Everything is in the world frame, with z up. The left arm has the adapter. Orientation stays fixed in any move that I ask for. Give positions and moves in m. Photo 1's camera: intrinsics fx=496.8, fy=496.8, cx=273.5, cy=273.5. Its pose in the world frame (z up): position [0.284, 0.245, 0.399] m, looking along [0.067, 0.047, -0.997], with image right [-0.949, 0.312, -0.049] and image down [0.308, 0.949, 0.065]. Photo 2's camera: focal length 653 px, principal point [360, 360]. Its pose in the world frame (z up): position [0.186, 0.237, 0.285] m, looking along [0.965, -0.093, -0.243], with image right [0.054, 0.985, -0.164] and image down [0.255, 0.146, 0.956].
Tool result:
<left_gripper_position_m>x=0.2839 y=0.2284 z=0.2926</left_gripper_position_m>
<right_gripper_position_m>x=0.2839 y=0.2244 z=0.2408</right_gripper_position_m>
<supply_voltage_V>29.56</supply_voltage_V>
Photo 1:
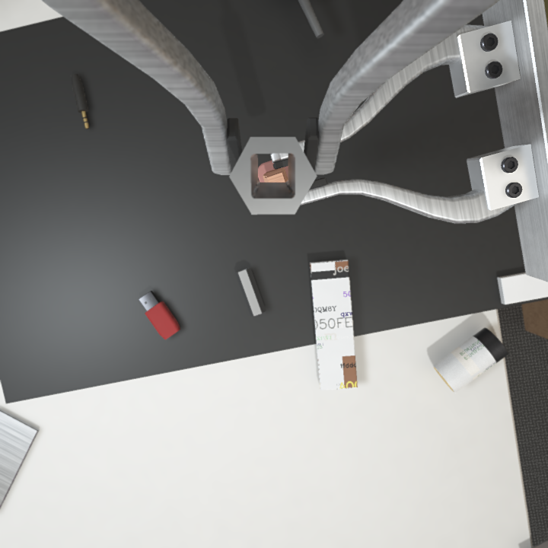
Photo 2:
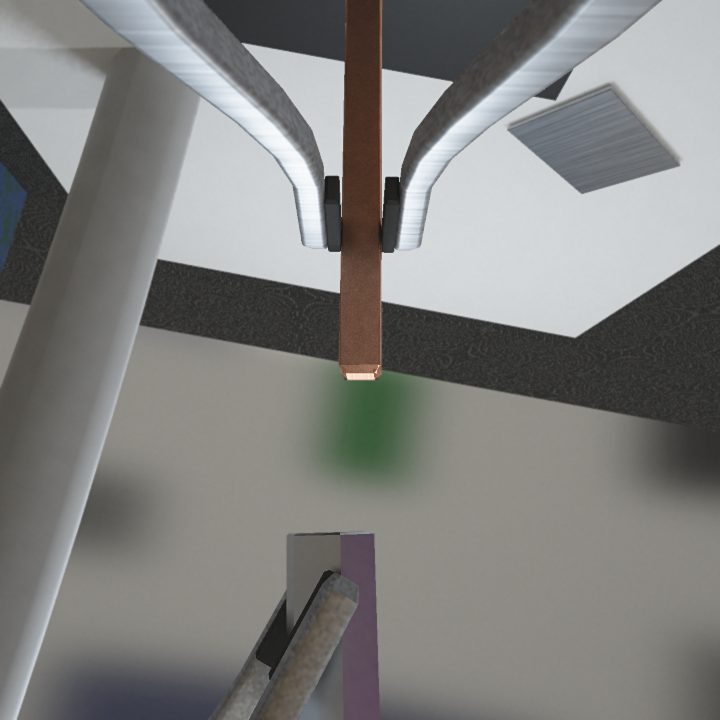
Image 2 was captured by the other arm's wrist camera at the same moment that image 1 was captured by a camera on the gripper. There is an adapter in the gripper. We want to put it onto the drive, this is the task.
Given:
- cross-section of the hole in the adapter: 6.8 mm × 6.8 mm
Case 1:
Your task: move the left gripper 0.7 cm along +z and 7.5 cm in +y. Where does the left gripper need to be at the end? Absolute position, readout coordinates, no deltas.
x=0.2839 y=0.3034 z=0.2996

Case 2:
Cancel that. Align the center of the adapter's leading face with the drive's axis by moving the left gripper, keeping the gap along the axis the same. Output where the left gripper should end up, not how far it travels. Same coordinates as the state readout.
x=0.2842 y=0.2326 z=0.2919
